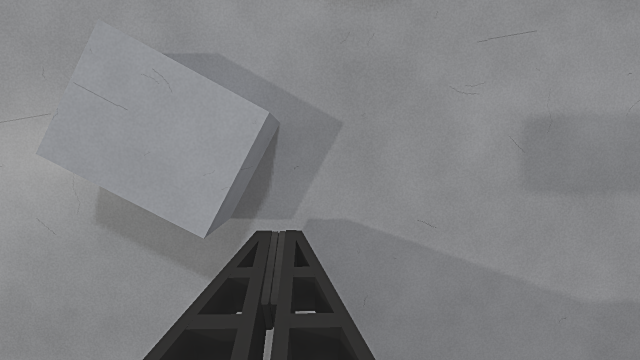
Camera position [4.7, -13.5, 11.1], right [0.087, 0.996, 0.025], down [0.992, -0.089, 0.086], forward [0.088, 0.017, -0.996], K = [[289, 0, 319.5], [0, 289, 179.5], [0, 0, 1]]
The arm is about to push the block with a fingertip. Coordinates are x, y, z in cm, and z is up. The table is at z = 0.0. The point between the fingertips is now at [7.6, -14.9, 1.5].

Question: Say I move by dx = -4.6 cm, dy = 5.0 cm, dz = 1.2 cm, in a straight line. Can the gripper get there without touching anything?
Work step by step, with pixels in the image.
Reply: Path of the gripper's tip: [280, 244] to [435, 85]
Height above the table: 1.5 cm to 2.7 cm
Nothing is in the way.
Answer: Yes.
